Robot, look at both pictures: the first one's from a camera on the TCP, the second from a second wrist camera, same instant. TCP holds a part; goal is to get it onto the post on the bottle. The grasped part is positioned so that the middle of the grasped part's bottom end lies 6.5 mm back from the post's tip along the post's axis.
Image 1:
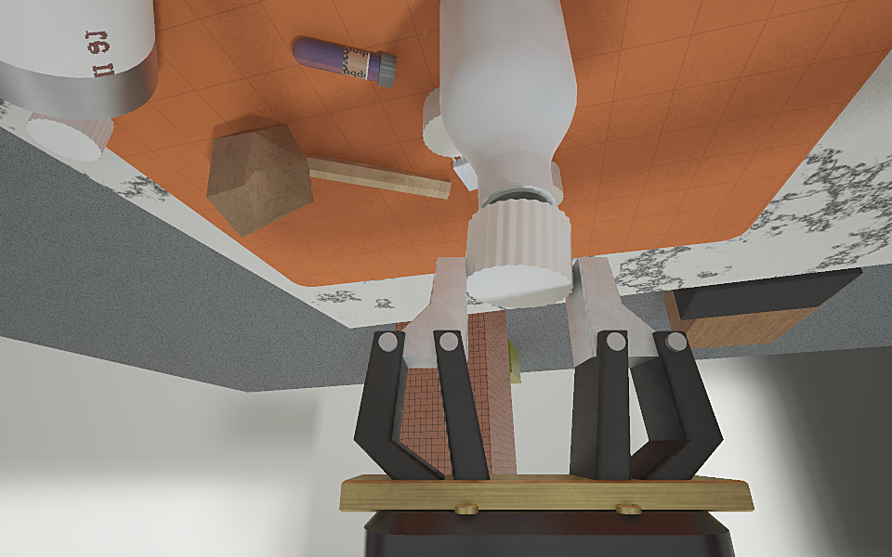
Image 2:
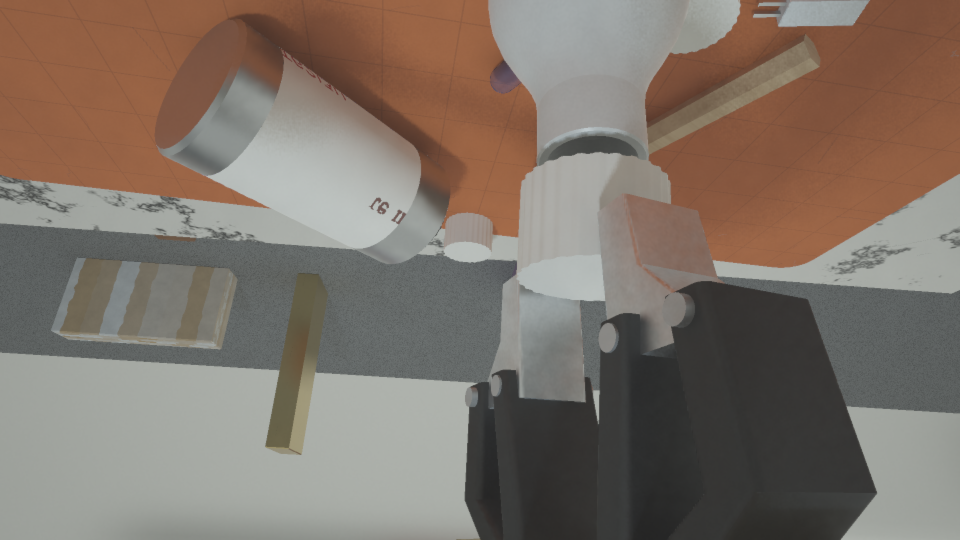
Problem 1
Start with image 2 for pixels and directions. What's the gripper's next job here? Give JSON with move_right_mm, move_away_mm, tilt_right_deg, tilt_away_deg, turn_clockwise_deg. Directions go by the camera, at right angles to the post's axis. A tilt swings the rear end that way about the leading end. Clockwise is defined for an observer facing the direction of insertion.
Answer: {"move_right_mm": -0.2, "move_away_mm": -0.2, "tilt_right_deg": 2, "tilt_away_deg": -5, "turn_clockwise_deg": 0}
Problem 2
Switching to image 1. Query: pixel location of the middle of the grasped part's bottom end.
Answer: (518,228)
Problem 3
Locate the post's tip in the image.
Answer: (516,210)
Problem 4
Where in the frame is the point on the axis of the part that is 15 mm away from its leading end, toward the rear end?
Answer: (517,271)
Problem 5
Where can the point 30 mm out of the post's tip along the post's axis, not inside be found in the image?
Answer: (524,297)
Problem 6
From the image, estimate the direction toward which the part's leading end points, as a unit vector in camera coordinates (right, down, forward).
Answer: [0.10, -0.91, 0.41]
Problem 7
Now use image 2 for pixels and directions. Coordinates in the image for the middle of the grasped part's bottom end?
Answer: (593,189)
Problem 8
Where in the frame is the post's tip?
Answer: (591,163)
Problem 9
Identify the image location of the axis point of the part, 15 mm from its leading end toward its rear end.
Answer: (593,254)
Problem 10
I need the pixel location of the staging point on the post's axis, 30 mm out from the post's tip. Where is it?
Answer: (596,290)
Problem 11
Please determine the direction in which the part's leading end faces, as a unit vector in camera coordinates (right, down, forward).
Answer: [0.07, -0.95, 0.31]
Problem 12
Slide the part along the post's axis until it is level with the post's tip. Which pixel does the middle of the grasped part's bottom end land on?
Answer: (592,163)
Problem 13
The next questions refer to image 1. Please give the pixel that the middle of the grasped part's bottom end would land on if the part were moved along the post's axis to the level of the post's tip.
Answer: (516,211)
